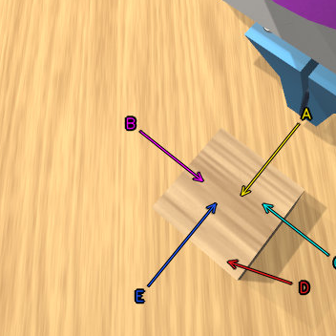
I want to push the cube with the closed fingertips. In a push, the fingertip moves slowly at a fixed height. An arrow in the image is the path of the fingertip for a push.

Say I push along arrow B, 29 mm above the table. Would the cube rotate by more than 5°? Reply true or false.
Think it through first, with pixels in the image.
The push goes from (140, 131) to (202, 180).
In the image, it goes mostly right.
The center of mass is at (231, 207).
The push's line passes through the center of mass.
Pushing right, through the center of mass, slides it with almost no turn.
Answer: false
